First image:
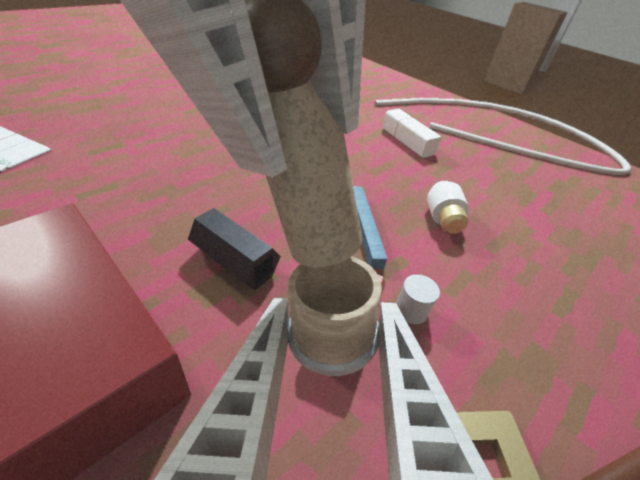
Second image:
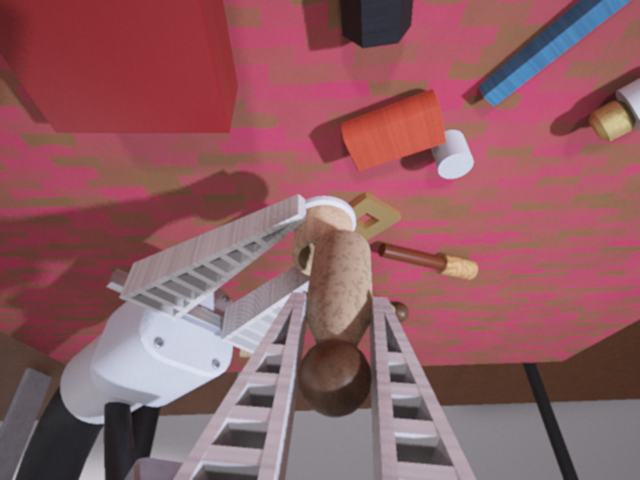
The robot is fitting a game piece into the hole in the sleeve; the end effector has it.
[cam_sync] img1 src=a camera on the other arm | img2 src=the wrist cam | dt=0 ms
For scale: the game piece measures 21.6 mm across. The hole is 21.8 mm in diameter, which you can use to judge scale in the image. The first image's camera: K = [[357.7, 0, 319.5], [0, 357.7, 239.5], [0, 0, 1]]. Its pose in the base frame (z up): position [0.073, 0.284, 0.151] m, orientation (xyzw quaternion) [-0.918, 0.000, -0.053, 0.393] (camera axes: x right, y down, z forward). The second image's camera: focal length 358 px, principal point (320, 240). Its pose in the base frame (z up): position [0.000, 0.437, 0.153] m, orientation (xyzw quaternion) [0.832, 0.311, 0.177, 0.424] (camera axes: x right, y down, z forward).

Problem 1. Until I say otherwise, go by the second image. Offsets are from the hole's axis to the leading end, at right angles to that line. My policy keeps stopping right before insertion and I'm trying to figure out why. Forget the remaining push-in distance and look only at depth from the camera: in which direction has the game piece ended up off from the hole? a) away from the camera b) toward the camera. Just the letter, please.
b

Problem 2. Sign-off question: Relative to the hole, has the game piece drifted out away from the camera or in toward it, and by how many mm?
In toward the camera, 9.4 mm

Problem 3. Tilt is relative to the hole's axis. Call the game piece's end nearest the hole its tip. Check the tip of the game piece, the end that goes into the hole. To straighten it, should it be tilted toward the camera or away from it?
Toward the camera

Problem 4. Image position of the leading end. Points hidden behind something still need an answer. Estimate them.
(342, 251)

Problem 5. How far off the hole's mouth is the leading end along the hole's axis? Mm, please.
4.4 mm

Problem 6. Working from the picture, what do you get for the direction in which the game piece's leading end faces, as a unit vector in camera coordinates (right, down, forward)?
[0.09, -0.59, 0.80]

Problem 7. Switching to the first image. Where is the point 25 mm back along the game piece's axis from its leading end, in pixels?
(307, 167)

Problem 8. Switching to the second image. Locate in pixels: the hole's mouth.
(324, 259)

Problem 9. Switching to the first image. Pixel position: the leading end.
(326, 244)

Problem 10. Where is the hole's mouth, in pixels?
(334, 283)

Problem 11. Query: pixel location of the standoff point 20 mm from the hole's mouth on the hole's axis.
(335, 226)

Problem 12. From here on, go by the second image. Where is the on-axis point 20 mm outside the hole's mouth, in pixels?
(324, 300)

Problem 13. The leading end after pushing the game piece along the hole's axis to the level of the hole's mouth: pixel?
(341, 243)

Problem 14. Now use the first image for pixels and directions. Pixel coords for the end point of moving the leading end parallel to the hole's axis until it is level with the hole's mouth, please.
(326, 255)

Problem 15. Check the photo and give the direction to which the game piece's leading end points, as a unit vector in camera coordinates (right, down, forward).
[0.21, 0.80, 0.56]

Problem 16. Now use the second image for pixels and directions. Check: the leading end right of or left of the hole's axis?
Right

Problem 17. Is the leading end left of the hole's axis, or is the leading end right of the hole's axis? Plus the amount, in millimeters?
7.2 mm right

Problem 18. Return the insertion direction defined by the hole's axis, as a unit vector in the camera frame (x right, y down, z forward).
[-0.01, -0.73, 0.68]

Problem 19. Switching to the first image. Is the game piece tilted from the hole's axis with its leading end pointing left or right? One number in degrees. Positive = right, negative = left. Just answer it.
11.3

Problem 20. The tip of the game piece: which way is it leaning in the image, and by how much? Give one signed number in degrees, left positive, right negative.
-11.3°
